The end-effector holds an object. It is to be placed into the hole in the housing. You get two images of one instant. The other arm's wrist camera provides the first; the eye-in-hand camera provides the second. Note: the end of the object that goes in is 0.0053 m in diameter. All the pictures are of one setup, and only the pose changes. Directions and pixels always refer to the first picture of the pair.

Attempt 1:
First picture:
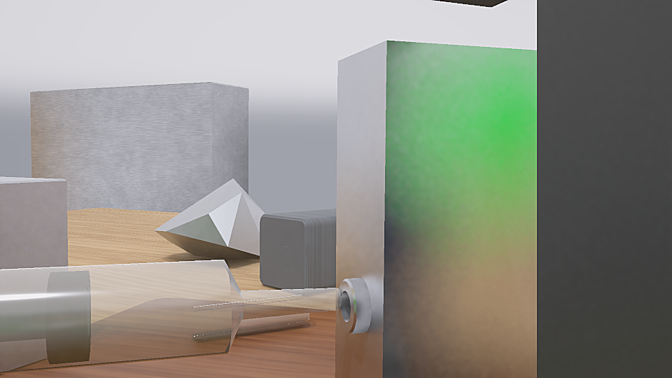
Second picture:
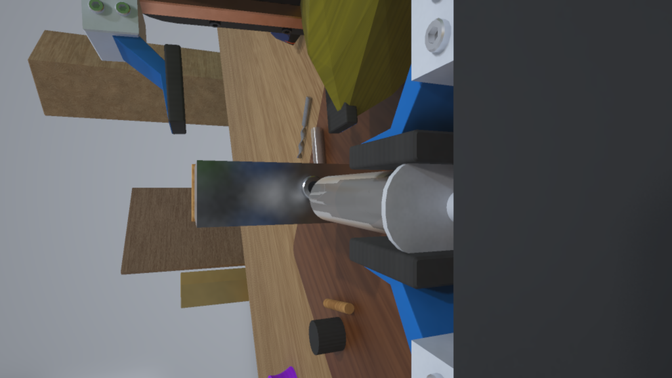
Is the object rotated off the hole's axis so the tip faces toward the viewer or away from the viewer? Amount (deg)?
0 deg

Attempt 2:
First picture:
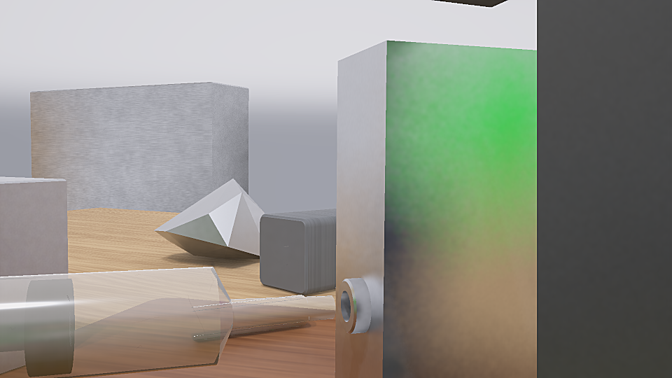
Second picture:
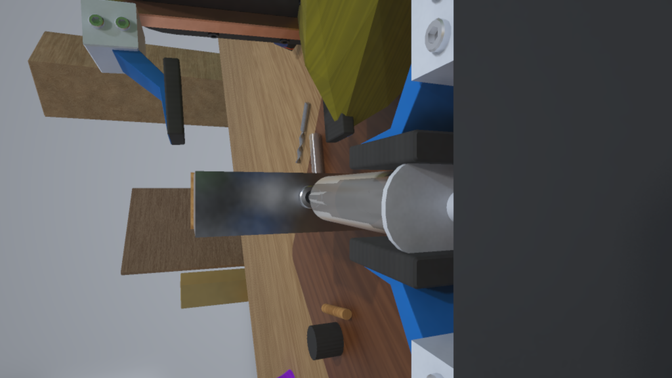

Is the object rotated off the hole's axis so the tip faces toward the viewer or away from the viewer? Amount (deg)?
0 deg

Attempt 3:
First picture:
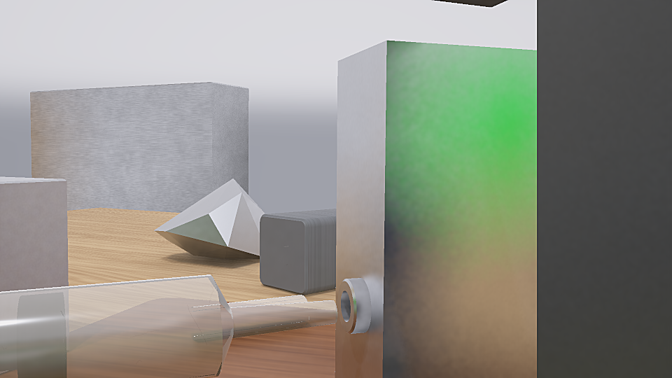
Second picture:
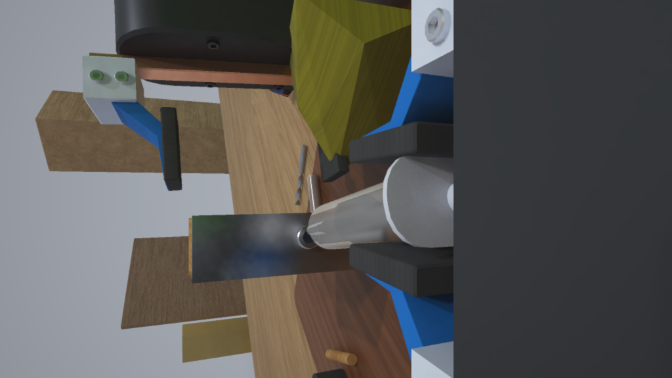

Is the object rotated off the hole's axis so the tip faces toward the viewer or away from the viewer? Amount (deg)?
Away, 2 deg

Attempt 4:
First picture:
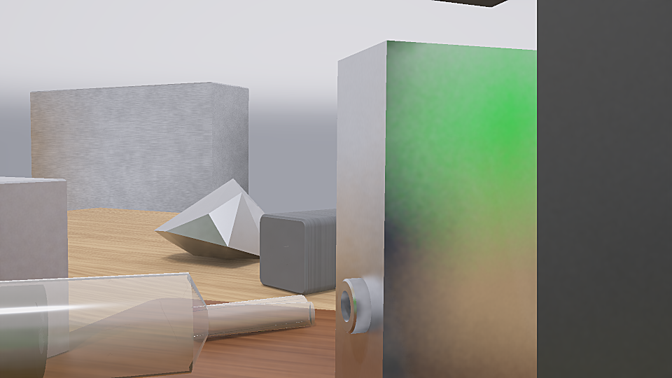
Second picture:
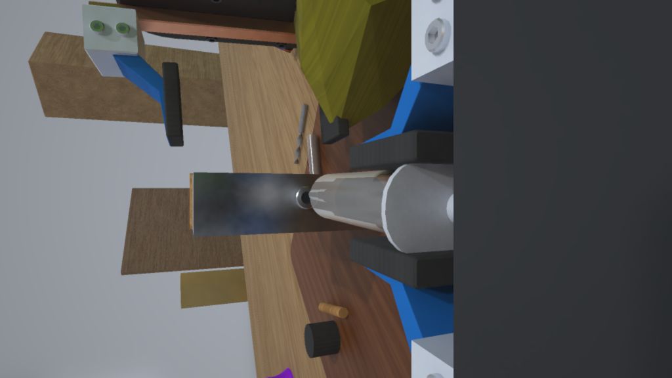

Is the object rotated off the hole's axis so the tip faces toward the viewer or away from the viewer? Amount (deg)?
Toward, 1 deg

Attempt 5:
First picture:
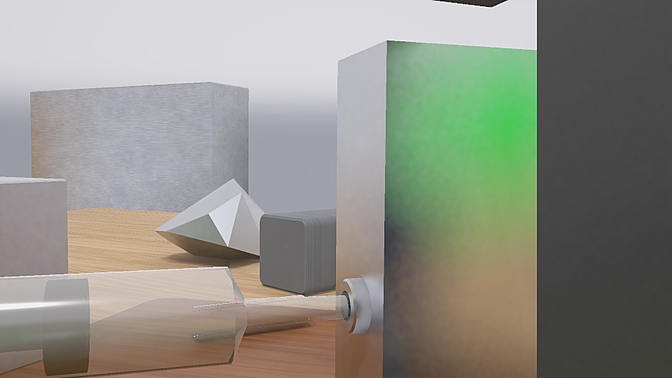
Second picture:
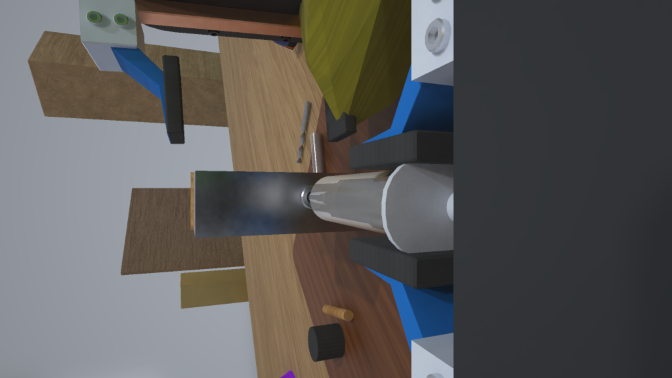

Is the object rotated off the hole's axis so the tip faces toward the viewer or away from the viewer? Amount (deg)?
0 deg

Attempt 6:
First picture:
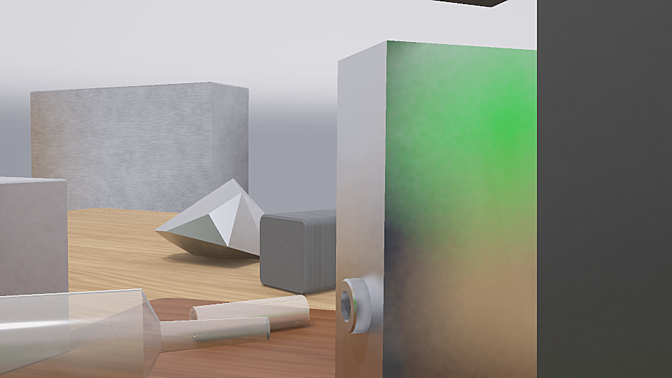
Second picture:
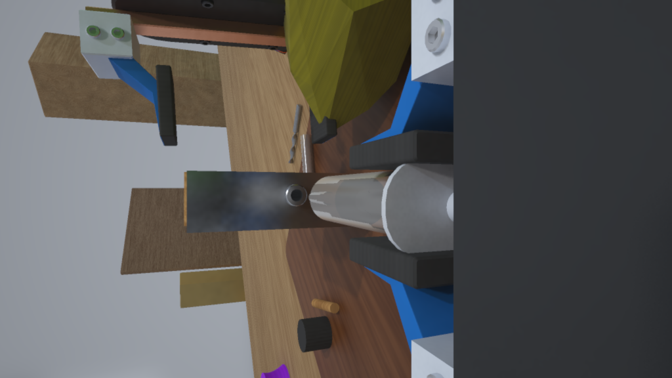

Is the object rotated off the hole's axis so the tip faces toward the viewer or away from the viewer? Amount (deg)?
0 deg
